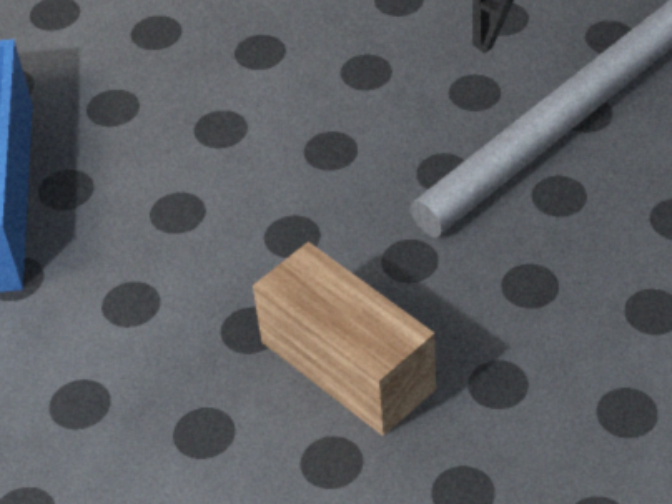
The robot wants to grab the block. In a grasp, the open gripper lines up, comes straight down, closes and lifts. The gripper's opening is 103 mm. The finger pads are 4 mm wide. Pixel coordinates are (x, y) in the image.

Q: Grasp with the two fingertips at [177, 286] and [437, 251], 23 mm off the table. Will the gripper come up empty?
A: Yes
